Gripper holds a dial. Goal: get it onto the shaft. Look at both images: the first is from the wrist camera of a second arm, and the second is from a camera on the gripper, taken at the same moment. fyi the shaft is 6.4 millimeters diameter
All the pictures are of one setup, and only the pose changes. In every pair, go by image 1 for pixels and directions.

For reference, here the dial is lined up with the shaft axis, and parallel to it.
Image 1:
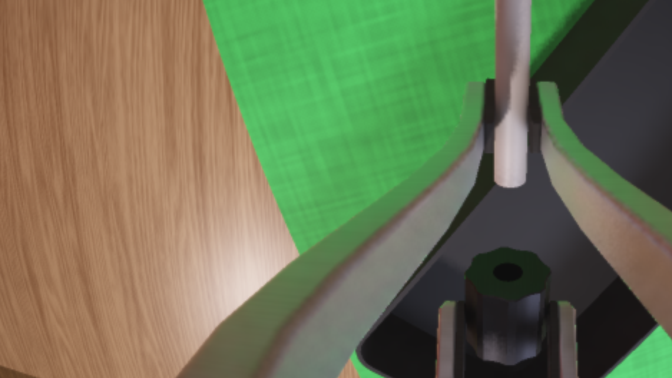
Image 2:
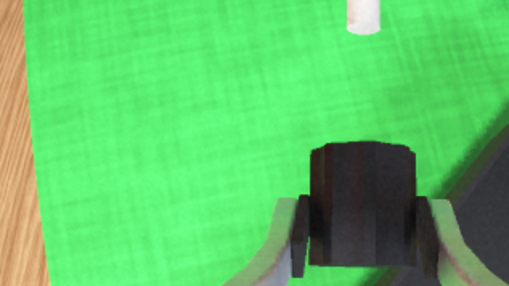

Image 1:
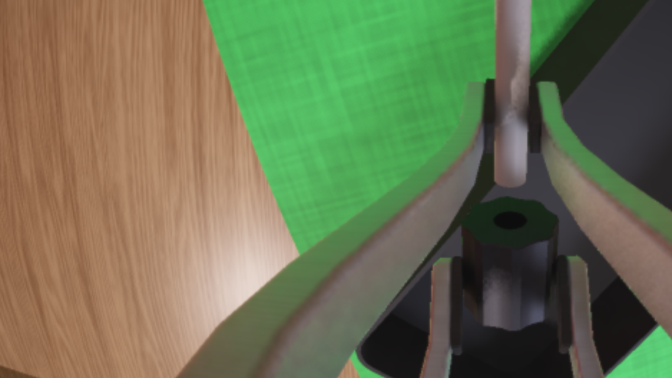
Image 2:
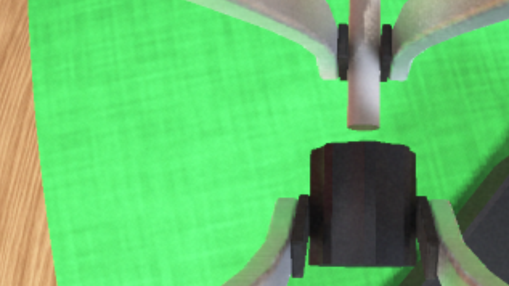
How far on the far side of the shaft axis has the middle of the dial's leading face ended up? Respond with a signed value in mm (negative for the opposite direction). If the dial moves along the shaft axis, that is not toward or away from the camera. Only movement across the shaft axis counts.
-6.2
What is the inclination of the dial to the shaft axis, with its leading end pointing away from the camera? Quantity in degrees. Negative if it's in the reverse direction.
2
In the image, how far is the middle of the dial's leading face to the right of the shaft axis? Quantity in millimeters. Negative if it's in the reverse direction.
0.2
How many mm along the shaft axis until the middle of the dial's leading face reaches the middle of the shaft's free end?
5.8 mm

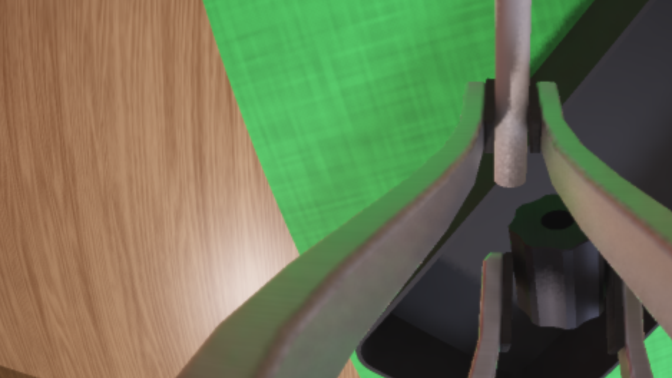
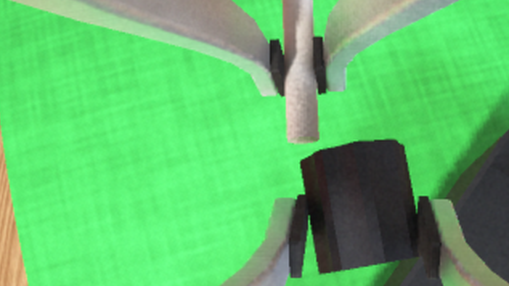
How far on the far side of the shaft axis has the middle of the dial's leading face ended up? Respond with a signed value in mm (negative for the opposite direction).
-7.1
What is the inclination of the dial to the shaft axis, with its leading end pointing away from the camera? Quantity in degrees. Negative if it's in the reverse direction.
-1
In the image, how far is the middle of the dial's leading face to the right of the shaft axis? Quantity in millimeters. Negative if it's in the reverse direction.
9.8
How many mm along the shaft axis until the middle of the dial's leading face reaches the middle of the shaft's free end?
4.6 mm

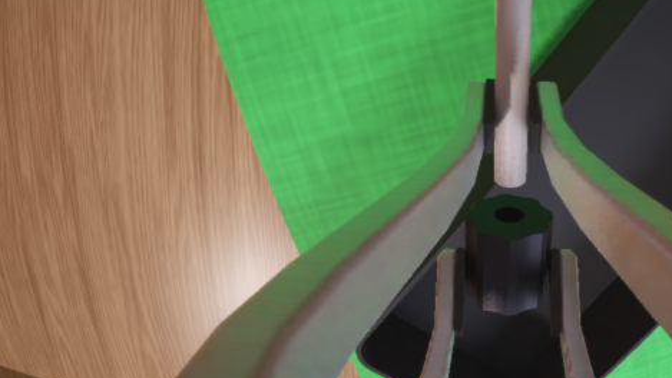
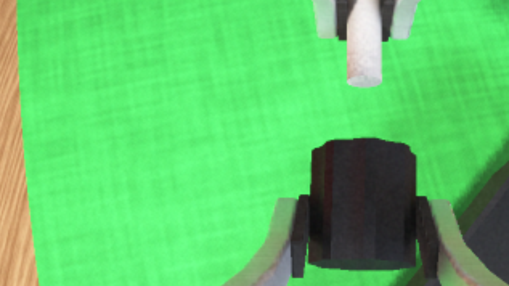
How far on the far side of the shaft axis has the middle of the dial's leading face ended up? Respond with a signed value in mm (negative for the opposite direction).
5.0
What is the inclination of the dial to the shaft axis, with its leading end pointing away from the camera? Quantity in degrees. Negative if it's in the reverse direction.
3
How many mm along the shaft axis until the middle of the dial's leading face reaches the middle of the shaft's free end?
12.0 mm

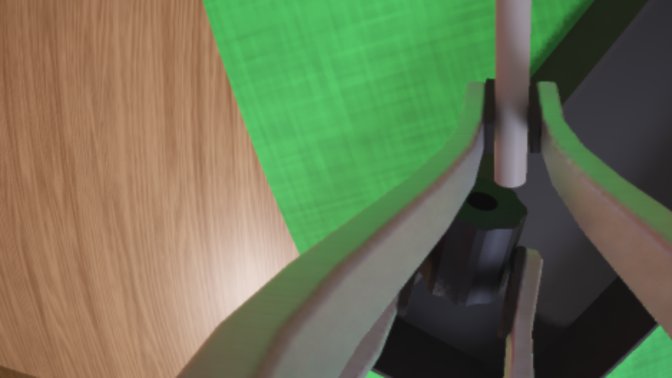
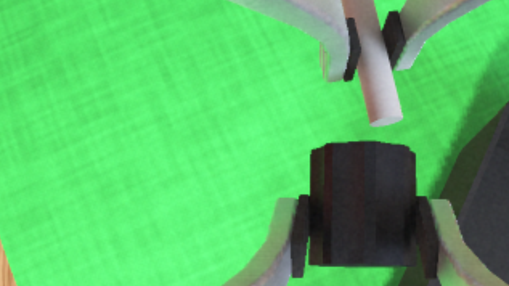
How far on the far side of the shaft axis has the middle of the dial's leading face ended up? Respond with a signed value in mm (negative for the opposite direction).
-0.7
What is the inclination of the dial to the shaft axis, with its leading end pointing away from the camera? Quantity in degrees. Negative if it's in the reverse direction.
0
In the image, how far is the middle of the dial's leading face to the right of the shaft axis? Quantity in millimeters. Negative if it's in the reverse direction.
-5.6
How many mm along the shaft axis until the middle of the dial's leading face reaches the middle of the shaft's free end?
4.9 mm

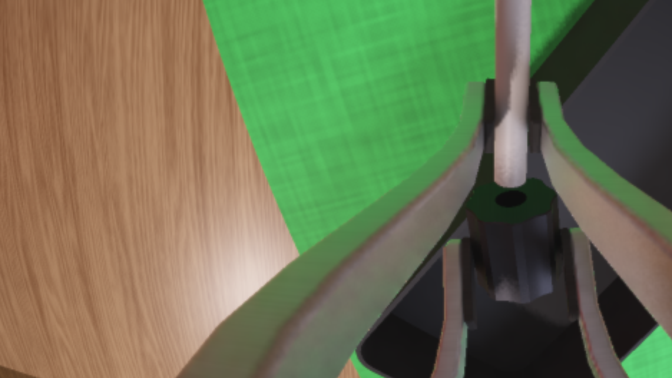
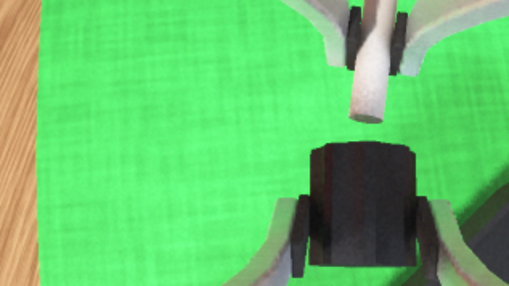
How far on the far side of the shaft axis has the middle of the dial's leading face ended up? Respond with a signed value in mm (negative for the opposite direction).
1.7
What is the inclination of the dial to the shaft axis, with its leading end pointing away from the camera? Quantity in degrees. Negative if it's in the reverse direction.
1
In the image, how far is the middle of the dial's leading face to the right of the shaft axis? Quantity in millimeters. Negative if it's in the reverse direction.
0.3
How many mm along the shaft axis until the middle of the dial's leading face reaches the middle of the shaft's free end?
5.7 mm
